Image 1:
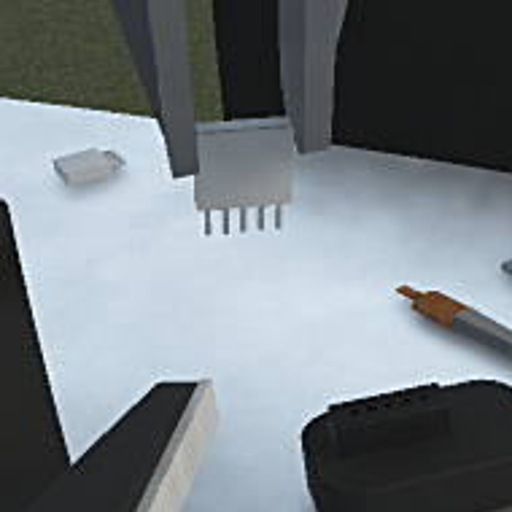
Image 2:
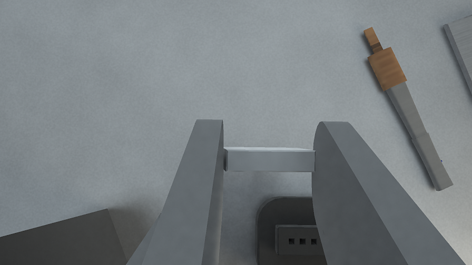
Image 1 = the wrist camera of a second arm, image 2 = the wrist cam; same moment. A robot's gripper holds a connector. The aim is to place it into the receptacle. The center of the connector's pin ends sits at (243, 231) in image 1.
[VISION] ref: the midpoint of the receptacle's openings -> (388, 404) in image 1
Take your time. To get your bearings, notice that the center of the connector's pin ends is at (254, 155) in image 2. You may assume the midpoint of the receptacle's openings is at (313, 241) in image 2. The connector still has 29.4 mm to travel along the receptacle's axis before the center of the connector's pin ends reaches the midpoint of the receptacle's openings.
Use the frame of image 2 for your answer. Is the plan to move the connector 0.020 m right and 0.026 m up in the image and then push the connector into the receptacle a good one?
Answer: Not yet. That move goes the wrong way. Swing the connector's back end 5 degrees left and 6 degrees up in the image, pivoting on its tip. Move the connector 0.020 m right and 0.026 m down in the image. Then slide it straight in.
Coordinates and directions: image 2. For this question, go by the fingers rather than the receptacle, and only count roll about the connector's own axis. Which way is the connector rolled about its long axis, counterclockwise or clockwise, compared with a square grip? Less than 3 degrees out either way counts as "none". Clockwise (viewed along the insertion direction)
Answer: none
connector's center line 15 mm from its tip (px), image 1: (243, 161)
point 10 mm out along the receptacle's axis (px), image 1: (385, 360)
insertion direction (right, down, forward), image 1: [-0.01, 0.86, 0.51]
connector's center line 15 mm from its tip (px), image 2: (265, 158)
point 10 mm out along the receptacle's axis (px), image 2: (320, 246)
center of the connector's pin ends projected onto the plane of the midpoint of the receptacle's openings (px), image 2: (249, 159)
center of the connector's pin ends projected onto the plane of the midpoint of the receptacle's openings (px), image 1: (260, 359)
